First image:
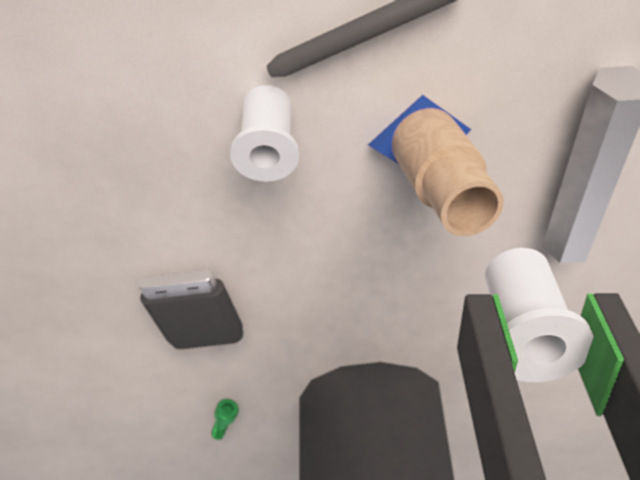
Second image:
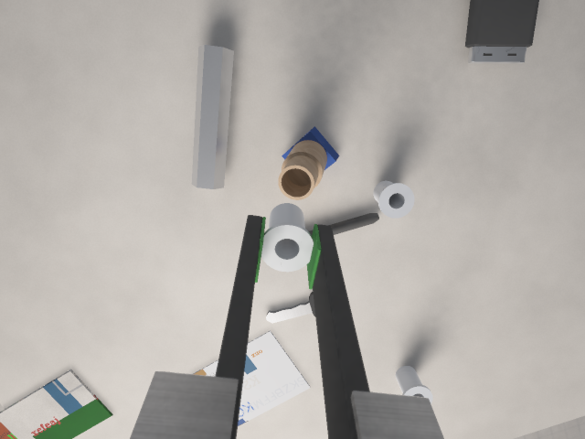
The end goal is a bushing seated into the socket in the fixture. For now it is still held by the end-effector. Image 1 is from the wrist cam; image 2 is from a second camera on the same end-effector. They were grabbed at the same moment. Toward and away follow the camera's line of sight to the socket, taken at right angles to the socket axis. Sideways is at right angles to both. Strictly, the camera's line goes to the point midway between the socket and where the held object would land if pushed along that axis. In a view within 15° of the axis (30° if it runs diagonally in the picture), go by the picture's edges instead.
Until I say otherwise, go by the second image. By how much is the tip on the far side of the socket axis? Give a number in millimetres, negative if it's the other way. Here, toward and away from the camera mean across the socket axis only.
3
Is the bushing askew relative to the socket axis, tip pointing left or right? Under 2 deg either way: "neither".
left
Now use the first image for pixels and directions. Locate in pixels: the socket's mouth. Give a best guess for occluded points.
[472, 209]
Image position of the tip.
[516, 272]
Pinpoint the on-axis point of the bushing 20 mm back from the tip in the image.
[538, 334]
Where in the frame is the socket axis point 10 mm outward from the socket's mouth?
[486, 230]
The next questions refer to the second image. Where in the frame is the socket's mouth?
[296, 183]
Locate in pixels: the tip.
[286, 218]
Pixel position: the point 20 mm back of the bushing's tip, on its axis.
[287, 242]
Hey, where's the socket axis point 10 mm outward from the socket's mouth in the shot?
[292, 190]
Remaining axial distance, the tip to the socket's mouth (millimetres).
33 mm
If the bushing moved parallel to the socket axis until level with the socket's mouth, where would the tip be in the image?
[299, 191]
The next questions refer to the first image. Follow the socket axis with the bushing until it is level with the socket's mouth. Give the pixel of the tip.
[465, 199]
